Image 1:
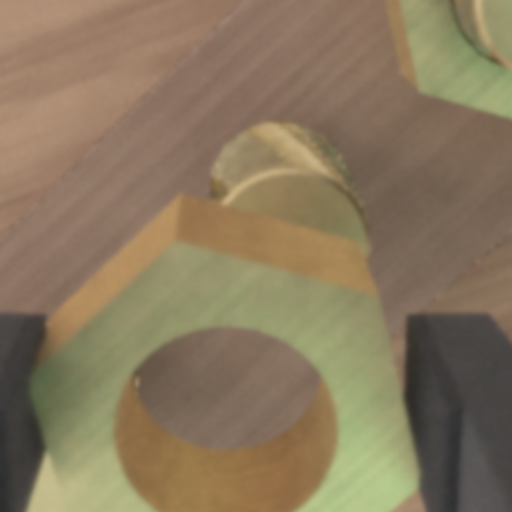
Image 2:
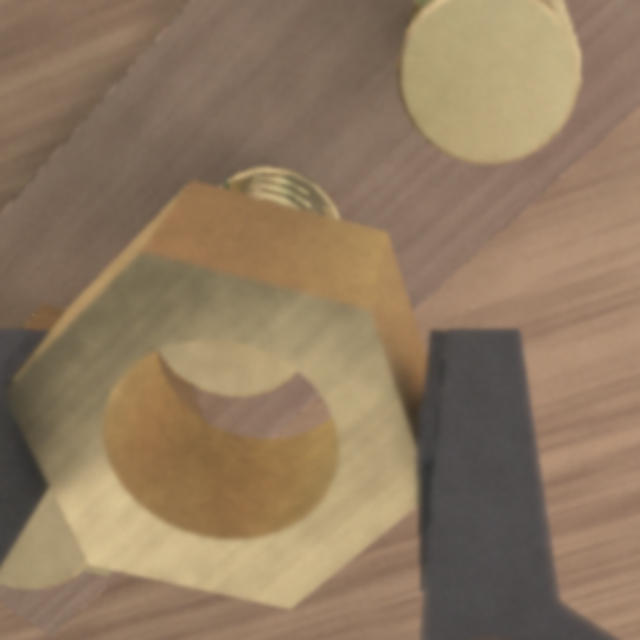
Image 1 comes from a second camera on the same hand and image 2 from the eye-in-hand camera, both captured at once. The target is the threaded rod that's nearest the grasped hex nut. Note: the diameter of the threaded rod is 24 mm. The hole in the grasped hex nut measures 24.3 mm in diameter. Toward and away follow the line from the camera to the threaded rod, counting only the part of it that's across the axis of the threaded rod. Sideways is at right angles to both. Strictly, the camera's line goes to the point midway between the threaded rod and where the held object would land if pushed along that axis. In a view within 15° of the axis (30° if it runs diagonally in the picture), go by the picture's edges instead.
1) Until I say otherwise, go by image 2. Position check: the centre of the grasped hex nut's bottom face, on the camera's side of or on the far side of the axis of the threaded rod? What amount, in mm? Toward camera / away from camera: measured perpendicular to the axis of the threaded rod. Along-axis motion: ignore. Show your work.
Image 2: leading end at (258, 352), threaded rod at (229, 328)
Image 1: leading end at (226, 360), threaded rod at (289, 248)
Let g be the gap along the axis, d the offset away from image 2's camera, and s the offset to the right in image 2
s ≈ 4.6 mm
In image 2 it looks 1.2 mm out along the axis: 0.49 g + 0.87 d - 0.03 s = 1.2
In image 1 it looks 12.3 mm out along the axis: 0.29 g - 0.77 d - 0.57 s = 12.3
Solving: g = 22.3 mm, d = -11.0 mm
Answer: 11.0 mm to the camera's side

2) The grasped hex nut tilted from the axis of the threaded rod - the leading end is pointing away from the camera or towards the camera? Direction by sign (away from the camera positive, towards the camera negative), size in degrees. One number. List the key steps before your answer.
Leading end at (258, 352)
20 mm back along its center line: (222, 442)
If it were straight, that would be at (222, 442)
The difference has a component of 0.0 px towards the camera
At about 8.12 px/mm, that's 0.0 / 8.12 = 0.0 mm
Its rear end leans asin(0.0 / 20) = 0° that way
Answer: 0
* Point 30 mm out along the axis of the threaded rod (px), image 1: (303, 322)
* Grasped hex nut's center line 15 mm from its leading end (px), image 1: (226, 411)
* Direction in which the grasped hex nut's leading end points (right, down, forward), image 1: [0.00, -0.23, 0.97]
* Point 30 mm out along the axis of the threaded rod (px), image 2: (175, 444)
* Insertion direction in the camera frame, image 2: [0.00, -0.44, 0.90]
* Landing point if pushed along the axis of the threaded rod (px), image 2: (289, 276)
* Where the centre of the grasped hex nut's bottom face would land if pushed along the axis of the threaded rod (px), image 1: (226, 301)
